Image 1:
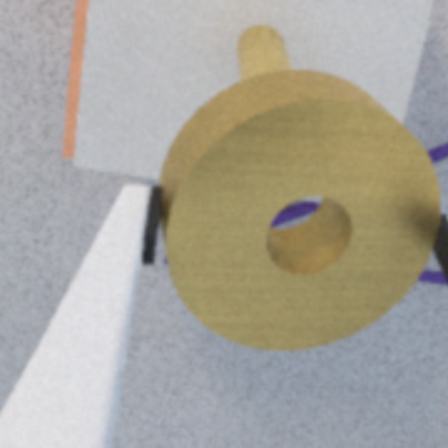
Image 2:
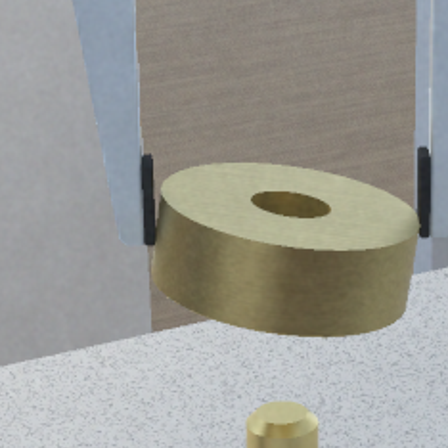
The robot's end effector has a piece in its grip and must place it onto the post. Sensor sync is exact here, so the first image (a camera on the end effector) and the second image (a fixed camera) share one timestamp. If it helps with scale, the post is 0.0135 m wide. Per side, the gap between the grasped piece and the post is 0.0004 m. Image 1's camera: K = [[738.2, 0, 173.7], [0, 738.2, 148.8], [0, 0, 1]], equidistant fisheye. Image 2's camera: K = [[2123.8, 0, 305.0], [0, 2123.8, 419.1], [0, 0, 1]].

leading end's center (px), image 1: (285, 193)
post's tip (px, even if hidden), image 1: (276, 127)
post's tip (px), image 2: (281, 412)
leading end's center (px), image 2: (279, 288)
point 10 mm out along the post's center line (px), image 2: (280, 363)
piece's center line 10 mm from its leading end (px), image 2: (286, 235)
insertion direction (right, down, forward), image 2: [0.01, 0.89, 0.46]
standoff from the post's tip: 25.7 mm
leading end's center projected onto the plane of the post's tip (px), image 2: (281, 416)
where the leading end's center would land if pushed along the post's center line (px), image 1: (275, 134)
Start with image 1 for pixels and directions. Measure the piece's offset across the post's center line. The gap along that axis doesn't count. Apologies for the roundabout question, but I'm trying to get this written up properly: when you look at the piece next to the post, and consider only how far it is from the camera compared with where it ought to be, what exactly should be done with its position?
Move it closer to the camera
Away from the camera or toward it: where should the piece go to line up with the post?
Toward it
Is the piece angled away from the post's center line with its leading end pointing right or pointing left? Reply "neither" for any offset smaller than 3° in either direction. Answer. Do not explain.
left
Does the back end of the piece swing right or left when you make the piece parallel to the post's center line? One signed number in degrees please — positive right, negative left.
-9
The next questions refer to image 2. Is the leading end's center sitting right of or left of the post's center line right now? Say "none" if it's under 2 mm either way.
none
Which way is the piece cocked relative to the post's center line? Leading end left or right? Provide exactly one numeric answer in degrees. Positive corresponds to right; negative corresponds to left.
-9
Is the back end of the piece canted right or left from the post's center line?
right
